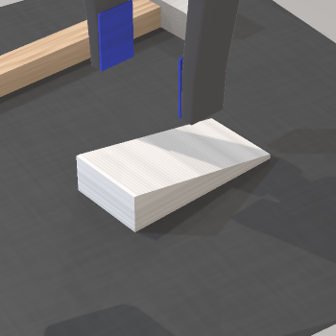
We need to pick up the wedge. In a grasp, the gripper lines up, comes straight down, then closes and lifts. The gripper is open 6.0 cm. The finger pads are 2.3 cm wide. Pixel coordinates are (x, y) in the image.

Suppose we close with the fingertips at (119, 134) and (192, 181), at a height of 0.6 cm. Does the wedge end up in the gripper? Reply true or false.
false
